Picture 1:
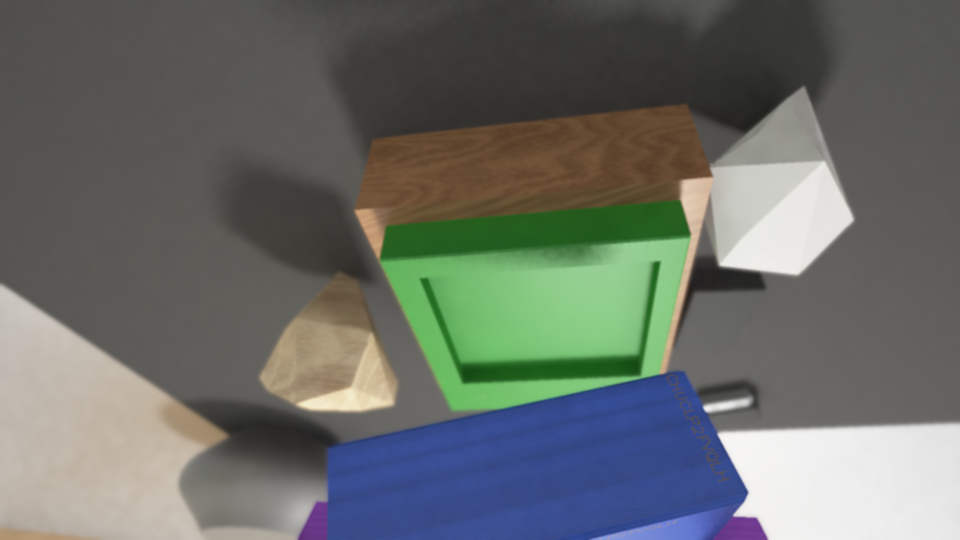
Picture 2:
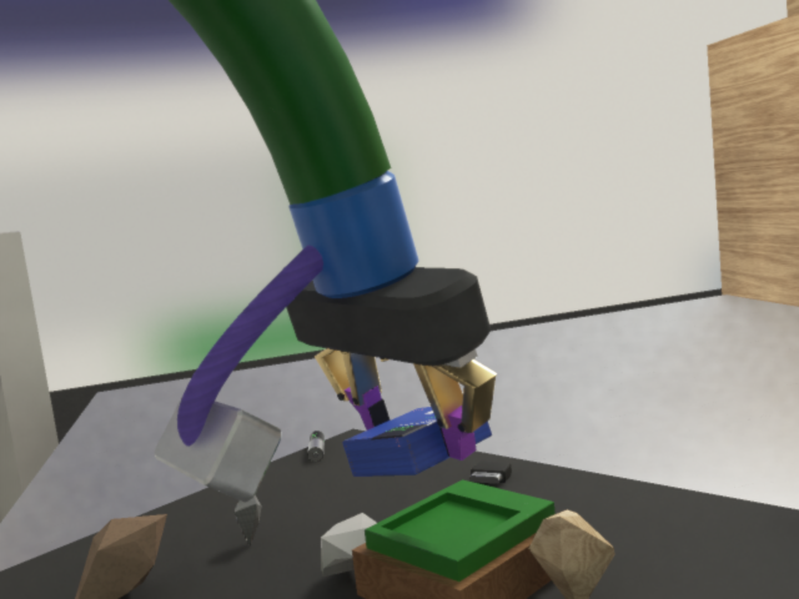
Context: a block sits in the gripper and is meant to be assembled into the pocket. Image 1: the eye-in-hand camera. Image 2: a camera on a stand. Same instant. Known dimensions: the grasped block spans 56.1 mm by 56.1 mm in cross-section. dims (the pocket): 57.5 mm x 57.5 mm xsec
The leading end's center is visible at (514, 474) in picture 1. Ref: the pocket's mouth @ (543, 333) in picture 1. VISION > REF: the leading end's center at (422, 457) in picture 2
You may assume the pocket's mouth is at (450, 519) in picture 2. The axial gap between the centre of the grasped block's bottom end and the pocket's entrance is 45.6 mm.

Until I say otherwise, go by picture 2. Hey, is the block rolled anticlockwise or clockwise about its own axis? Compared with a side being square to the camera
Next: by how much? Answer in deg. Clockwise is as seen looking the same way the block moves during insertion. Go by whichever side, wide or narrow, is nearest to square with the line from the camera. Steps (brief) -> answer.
Across its leading end, its midline runs from (383, 476) to (458, 439)
Square to the camera, that would run from (374, 472) to (470, 441)
So it's rolled about 36° anticlockwise
=> Anticlockwise, 36°
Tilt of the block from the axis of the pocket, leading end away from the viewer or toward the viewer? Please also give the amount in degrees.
Toward, 8°
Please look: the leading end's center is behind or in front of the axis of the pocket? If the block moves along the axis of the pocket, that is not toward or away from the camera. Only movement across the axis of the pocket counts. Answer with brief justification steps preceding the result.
Picture 2: leading end at (422, 457), pocket at (450, 519)
Picture 1: leading end at (514, 474), pocket at (543, 333)
Let g be the gap along the axis, d the offset away from picture 2's camera, and s the offset to the right in picture 2
s ≈ -11.8 mm
In picture 2 it looks 33.6 mm out along the axis: 0.92 g + 0.4 d + 0.01 s = 33.6
In picture 1 it looks -6.9 mm across the axis (right is positive): 0.74 d - 0.68 s = -6.9
Solving: g = 45.4 mm, d = -20.2 mm
=> In front
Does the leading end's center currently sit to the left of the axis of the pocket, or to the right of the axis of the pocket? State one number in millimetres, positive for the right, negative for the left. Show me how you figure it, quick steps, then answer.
Leading end at (422, 457), pocket at (450, 519)
Gap along the axis ≈ 45.6 mm
Pushed straight in, it lands at (431, 536)
Its miss has a component of 21.1 px to the left
Scale that way ≈ 1.78 px/mm
Offset = 21.1 / 1.78 = 11.9 mm
=> -11.9
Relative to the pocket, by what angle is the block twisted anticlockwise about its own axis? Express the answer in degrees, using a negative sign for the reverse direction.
-5
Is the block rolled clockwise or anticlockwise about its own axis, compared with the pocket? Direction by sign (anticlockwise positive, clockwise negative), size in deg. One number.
-5
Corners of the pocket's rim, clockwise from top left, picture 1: (419, 278), (661, 260), (641, 376), (462, 384)
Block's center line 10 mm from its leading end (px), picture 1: (527, 527)
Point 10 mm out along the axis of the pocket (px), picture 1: (545, 365)
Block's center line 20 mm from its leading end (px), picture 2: (411, 421)
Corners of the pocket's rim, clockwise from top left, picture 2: (380, 526), (447, 492), (521, 511), (455, 551)
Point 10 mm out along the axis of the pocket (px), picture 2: (449, 502)
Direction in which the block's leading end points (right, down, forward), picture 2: [0.31, 0.95, -0.01]
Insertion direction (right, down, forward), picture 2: [0.12, 0.98, 0.13]
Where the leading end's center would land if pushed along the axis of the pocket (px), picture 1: (513, 286)
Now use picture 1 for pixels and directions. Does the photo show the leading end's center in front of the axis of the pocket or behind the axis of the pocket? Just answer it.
In front
